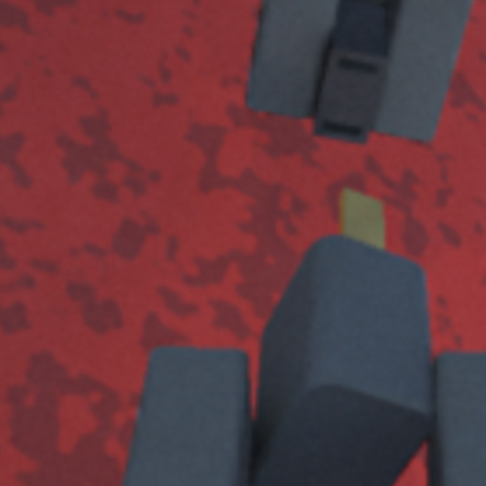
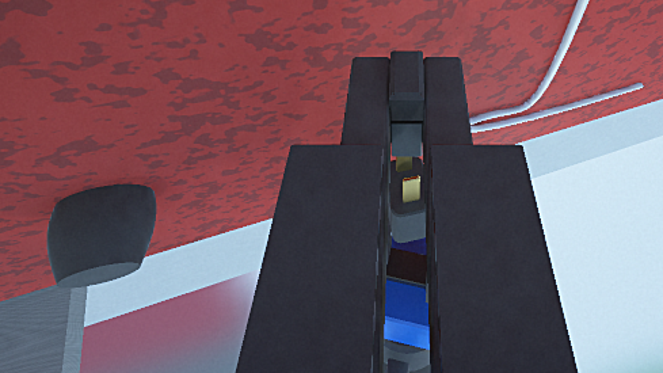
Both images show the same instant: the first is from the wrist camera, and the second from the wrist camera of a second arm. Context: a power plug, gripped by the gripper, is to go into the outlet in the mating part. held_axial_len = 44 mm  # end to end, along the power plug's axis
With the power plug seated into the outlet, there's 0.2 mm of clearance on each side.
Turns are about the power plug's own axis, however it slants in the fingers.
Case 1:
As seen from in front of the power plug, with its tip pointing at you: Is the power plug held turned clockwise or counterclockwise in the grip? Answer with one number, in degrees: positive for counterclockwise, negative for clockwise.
24
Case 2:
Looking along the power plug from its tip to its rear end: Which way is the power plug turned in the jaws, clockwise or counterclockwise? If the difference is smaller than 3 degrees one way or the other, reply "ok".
counterclockwise
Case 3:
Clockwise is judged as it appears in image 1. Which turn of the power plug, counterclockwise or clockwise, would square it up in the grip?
counterclockwise
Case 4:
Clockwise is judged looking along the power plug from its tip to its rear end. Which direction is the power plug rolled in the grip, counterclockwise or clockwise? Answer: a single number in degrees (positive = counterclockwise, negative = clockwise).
24
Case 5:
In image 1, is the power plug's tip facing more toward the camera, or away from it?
away
